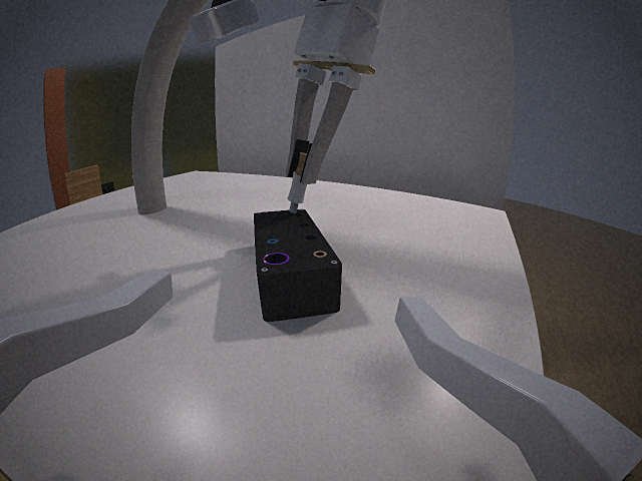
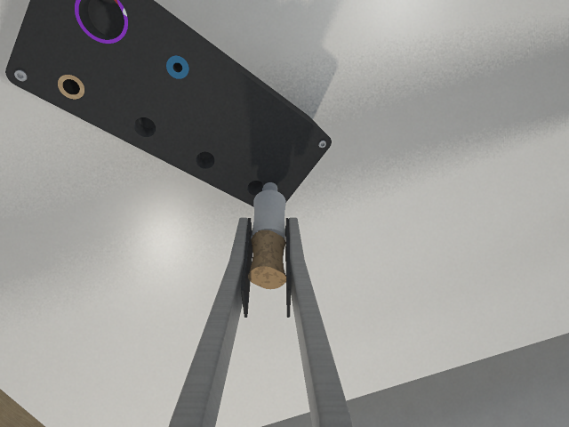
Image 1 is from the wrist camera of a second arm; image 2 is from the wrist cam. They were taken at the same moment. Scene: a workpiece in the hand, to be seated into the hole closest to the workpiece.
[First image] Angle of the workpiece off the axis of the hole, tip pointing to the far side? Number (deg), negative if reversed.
2
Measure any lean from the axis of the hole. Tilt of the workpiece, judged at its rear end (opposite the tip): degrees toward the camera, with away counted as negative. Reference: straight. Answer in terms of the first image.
2°
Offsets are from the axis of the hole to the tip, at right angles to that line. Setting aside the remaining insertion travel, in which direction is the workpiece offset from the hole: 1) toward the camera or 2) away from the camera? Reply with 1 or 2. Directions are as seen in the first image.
2
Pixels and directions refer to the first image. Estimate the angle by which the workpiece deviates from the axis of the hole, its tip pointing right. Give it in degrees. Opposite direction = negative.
-14
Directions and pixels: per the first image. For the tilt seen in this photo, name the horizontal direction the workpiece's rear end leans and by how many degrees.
Right, 14°
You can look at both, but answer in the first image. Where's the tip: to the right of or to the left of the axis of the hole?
left
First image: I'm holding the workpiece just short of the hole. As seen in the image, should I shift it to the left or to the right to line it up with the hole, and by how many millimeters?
To the right, 6.0 mm
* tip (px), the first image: [292, 212]
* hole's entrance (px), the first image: [298, 215]
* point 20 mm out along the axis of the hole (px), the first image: [297, 197]
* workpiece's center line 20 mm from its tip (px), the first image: [296, 195]
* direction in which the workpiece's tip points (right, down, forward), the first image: [-0.25, 0.88, 0.39]
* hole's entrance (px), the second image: [255, 188]
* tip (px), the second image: [270, 188]
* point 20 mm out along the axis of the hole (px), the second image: [261, 205]
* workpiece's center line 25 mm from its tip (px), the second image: [269, 216]
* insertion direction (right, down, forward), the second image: [-0.22, -0.53, 0.82]
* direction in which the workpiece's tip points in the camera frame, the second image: [-0.01, -0.66, 0.75]
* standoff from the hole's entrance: 2.0 mm
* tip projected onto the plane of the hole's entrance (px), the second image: [269, 186]
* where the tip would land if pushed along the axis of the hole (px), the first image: [292, 213]
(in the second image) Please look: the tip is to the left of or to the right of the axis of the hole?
right
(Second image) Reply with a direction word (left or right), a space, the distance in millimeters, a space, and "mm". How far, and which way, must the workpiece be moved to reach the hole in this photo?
left 8.1 mm
